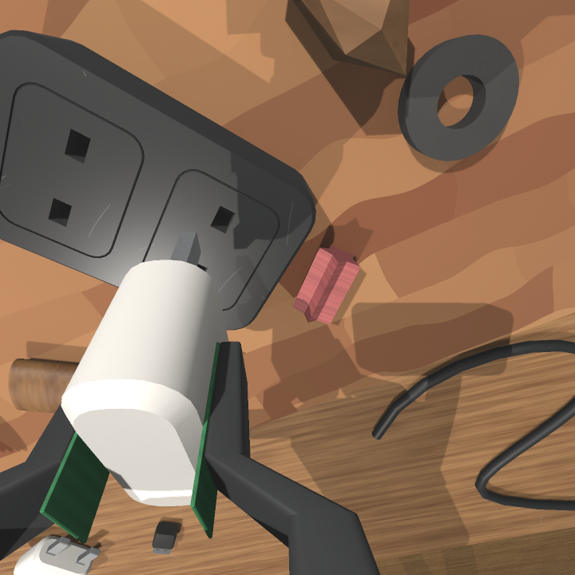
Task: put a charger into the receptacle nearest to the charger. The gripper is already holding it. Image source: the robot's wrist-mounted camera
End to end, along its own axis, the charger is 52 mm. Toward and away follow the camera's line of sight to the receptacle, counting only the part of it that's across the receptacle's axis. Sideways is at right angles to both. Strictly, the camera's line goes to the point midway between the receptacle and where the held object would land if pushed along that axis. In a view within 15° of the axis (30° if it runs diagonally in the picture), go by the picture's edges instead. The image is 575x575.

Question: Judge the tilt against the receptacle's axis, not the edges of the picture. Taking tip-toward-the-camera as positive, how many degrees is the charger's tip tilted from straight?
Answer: 9 degrees
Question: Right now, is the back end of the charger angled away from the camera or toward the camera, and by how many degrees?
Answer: Away from the camera, 9 degrees
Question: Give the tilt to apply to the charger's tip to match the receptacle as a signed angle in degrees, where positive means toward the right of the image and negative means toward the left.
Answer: +3°
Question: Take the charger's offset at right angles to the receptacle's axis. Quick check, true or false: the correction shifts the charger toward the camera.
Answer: False
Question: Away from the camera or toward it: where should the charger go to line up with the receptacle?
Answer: Away from it
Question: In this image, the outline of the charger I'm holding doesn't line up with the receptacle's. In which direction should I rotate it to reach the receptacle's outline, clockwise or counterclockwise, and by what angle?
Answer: Clockwise, 32°.
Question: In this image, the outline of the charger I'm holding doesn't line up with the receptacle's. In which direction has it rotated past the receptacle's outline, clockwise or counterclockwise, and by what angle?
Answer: Counterclockwise, 32°.
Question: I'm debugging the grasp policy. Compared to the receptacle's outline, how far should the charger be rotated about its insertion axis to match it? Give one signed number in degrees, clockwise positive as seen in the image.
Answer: 32°
